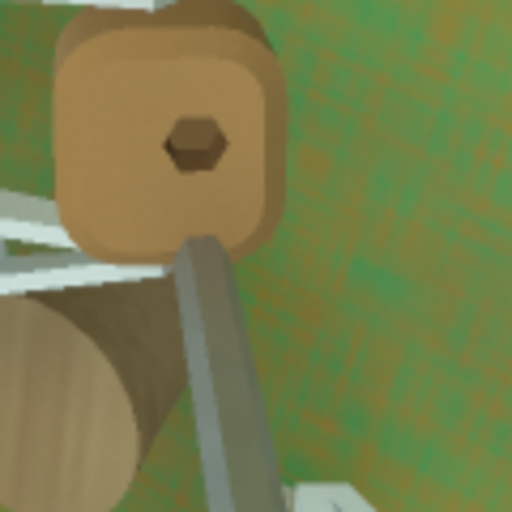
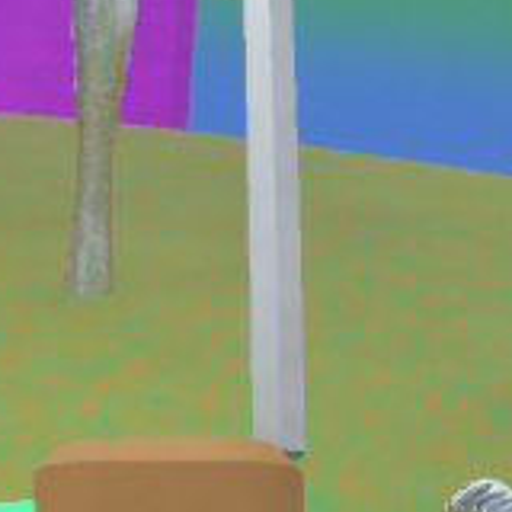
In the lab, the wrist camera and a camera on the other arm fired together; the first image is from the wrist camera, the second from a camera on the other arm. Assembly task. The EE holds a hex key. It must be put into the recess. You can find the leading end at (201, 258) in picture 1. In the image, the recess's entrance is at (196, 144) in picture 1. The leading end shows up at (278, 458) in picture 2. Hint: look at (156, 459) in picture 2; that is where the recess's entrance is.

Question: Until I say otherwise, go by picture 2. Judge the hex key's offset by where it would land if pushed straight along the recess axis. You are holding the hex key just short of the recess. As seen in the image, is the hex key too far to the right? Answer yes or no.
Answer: Yes
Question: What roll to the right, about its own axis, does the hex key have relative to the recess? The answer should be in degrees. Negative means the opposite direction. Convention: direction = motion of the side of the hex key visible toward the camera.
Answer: 0
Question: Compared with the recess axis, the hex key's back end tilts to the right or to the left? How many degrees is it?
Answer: 0°
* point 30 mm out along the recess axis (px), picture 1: (221, 258)
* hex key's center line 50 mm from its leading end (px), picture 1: (248, 509)
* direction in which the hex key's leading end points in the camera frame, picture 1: [-0.01, -0.49, 0.87]
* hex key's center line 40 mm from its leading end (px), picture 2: (269, 81)
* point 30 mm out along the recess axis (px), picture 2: (156, 168)
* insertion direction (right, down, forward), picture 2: [0.00, 0.99, -0.11]
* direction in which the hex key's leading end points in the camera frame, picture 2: [0.00, 0.99, -0.11]
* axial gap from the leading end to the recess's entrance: 0.1 mm
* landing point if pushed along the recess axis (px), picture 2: (278, 459)
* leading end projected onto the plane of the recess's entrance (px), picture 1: (201, 257)
